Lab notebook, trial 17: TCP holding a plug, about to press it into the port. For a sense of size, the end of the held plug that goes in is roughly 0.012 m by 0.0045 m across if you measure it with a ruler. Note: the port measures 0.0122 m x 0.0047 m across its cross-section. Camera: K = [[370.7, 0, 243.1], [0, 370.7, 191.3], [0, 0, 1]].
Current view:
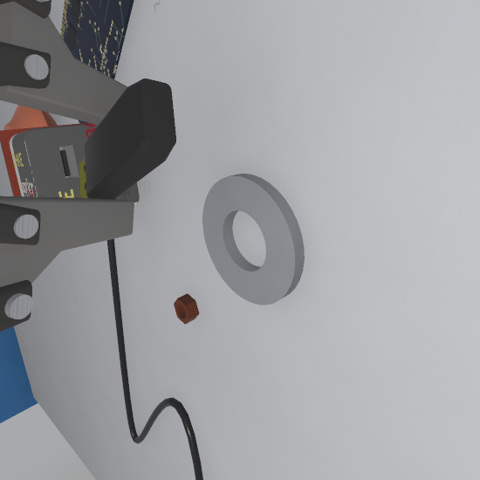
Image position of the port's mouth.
(69, 162)

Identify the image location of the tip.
(87, 183)

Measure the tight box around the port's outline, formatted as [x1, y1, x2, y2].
[59, 145, 79, 180]

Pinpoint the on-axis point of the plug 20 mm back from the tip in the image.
(109, 161)

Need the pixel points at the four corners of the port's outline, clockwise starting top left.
(59, 146), (72, 145), (79, 177), (66, 180)

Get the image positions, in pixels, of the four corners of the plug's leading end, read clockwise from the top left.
(79, 163), (94, 165), (96, 202), (80, 202)

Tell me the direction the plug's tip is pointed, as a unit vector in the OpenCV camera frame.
[-0.60, 0.27, 0.75]

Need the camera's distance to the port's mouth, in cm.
15.0 cm

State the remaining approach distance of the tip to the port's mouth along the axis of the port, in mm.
29.5 mm

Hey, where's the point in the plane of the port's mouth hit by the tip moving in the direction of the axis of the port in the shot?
(57, 181)

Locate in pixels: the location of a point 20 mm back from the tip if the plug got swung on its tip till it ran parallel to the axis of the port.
(115, 185)

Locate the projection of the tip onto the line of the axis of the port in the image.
(101, 161)

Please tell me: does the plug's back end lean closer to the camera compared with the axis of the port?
Yes

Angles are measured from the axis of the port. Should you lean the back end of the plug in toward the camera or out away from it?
away

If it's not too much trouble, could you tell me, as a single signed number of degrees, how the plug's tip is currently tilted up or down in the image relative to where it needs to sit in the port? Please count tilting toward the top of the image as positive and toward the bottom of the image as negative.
-18°

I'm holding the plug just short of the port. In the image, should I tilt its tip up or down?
Up

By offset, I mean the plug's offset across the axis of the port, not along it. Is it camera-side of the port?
Yes.

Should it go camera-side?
No.

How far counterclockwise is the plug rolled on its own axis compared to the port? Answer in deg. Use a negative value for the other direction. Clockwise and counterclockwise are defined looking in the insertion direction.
-15

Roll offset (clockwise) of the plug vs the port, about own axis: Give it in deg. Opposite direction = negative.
15

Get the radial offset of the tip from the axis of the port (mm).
7.9
